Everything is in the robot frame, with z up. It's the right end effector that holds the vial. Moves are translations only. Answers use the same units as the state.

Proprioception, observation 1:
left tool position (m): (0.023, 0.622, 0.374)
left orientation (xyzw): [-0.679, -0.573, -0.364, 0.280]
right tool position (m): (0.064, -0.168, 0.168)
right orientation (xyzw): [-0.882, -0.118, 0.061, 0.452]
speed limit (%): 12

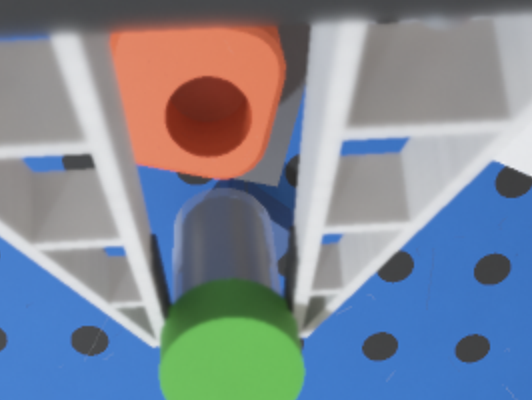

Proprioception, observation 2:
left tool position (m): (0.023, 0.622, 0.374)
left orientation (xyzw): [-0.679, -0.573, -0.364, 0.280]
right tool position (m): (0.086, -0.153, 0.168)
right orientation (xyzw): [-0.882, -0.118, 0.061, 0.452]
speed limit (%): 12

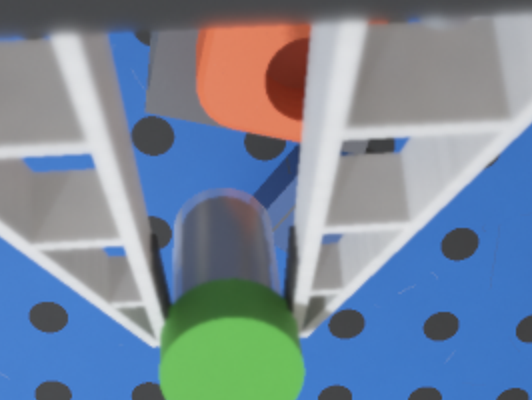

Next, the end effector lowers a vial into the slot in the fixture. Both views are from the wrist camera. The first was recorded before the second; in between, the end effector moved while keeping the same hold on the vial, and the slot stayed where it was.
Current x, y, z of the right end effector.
(0.086, -0.153, 0.168)
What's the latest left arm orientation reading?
[-0.679, -0.573, -0.364, 0.280]
